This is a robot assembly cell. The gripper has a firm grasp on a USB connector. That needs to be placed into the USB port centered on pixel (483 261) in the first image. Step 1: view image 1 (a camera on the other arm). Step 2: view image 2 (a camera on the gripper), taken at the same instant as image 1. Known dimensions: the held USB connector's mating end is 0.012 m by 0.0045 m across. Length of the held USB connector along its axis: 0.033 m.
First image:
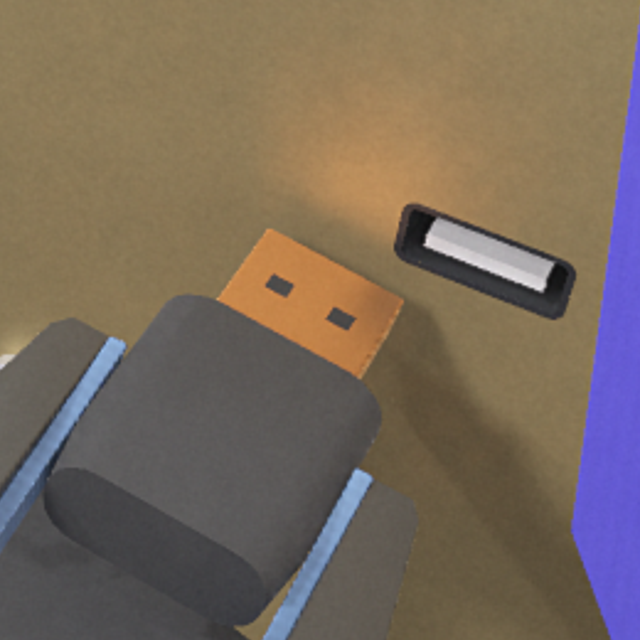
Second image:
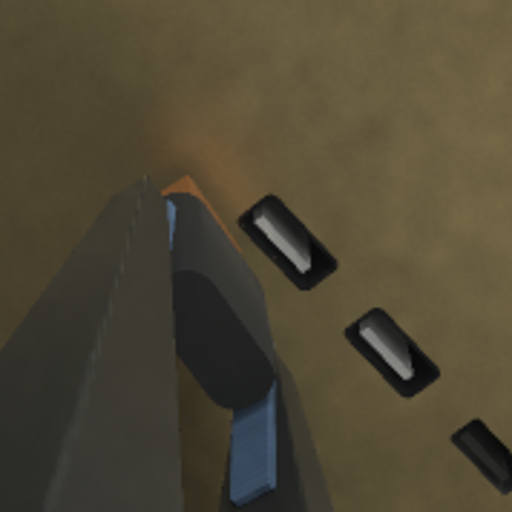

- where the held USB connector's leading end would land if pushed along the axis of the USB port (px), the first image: [342, 257]
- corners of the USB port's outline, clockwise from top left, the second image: [240, 221], [271, 196], [335, 265], [304, 288]
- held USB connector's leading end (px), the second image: [199, 220]
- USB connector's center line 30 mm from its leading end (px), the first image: [170, 519]
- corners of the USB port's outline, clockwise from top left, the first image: [411, 206], [570, 268], [555, 315], [400, 254]
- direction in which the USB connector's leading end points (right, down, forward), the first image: [0.47, -0.51, 0.72]

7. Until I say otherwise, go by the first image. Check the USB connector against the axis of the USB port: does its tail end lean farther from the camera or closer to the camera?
closer
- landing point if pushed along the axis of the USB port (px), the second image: [200, 210]

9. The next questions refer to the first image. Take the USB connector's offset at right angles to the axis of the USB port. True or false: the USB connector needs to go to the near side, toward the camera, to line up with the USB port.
True
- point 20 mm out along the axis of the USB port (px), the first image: [388, 436]
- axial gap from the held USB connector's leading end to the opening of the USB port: 3.0 mm
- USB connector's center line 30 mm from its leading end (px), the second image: [210, 328]
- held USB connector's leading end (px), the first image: [328, 281]
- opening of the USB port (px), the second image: [288, 243]

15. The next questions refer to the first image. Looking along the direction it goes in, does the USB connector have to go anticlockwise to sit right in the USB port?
Yes

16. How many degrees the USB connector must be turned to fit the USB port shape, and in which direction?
8° counterclockwise
